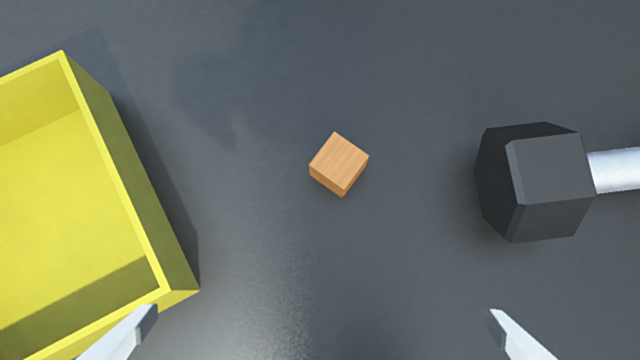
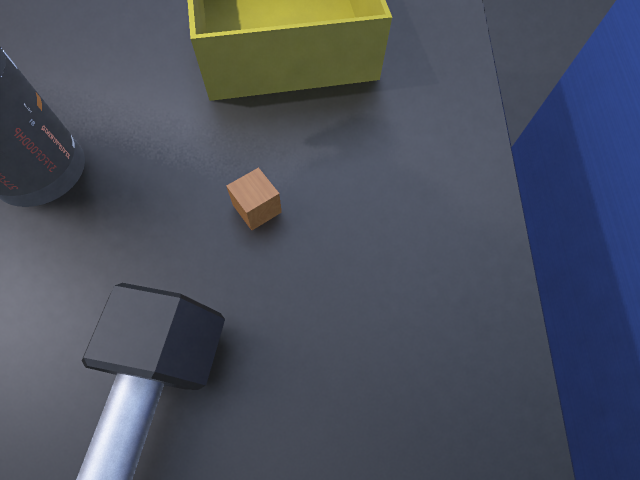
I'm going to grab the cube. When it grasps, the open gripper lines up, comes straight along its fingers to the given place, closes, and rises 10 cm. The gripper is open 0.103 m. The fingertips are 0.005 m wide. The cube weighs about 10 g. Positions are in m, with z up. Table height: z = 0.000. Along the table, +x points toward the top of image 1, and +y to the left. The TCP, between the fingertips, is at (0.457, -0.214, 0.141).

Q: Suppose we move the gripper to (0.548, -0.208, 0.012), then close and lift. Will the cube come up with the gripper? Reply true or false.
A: true
